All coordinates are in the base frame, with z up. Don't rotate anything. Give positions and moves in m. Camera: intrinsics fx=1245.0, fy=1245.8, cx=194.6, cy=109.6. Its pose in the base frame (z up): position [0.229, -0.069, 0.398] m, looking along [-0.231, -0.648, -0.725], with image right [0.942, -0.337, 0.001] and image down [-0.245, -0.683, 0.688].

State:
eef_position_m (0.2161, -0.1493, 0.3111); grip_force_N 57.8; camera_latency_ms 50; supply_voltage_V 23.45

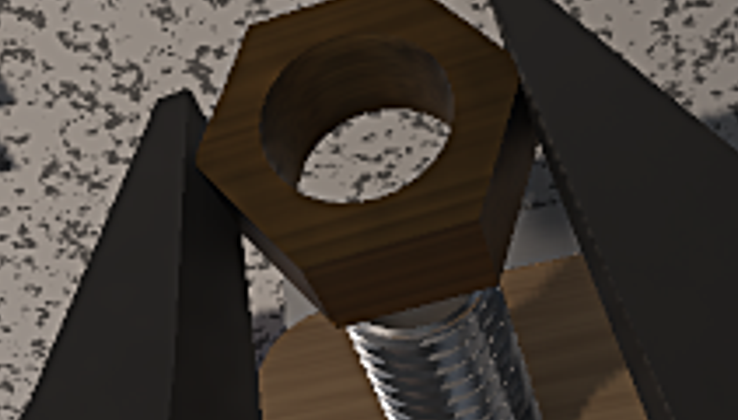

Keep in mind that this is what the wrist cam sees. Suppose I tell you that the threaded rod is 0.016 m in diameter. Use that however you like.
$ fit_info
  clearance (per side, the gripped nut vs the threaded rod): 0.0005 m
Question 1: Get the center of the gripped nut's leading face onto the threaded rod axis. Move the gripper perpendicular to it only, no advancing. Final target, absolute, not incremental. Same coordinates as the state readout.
(0.2162, -0.1493, 0.3157)

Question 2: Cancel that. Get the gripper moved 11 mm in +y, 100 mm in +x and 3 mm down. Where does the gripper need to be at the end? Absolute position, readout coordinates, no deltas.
(0.3161, -0.1383, 0.3081)
